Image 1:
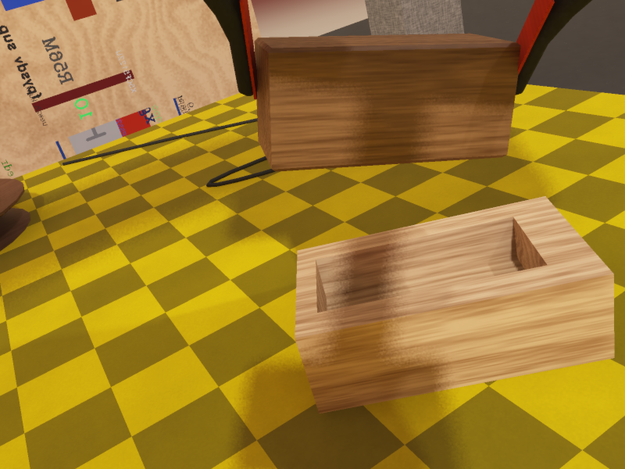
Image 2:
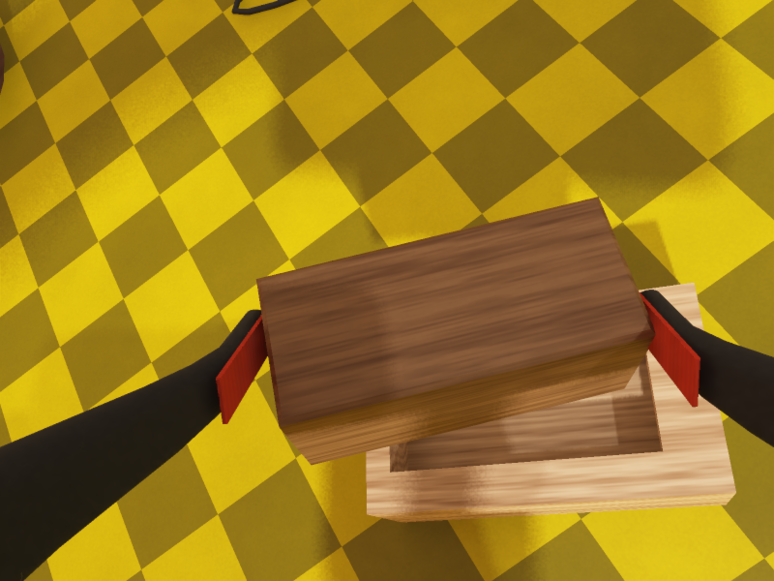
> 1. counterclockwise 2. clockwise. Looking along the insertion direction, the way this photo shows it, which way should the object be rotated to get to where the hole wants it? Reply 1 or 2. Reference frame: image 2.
2

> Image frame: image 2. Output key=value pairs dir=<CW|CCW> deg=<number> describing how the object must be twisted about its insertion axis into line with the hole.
dir=CW deg=12

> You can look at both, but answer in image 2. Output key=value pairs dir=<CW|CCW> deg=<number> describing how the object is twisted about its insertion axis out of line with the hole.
dir=CCW deg=12

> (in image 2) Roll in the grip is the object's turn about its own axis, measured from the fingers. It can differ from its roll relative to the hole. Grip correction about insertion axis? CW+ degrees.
+12°

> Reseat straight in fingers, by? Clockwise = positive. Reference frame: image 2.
+12°

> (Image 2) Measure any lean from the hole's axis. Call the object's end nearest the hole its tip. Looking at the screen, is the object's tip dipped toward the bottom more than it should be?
Yes

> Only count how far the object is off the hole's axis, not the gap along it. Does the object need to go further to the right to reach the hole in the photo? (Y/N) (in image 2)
Y

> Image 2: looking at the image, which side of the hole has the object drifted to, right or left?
left

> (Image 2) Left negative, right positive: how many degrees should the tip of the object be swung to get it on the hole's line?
14°

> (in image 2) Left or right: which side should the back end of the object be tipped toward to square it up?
Left

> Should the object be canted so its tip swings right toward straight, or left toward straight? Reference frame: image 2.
Right
